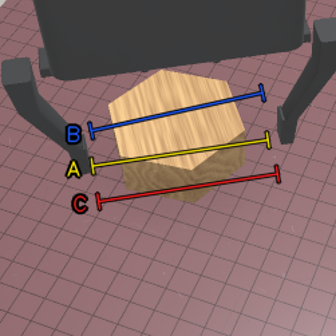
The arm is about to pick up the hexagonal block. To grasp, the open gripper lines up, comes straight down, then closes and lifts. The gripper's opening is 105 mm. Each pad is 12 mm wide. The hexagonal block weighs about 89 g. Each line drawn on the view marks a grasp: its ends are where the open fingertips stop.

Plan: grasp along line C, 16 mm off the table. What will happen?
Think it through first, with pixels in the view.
Open fingertips: (98, 201) and (277, 174)
Way in: clear.
The fingers overlap it by 15 mm from their tips.
They meet a corner or a slope.
That's too steep for friction to hold.
Answer: It slips out as the fingers close.
